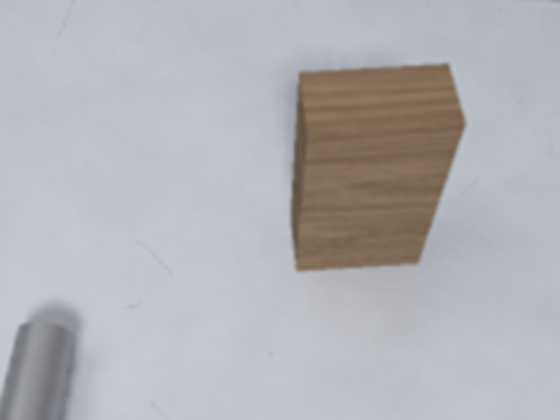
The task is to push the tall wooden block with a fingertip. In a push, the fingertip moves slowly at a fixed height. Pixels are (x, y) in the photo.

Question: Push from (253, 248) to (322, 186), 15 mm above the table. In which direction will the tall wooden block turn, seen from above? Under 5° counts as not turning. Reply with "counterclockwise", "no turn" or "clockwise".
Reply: clockwise
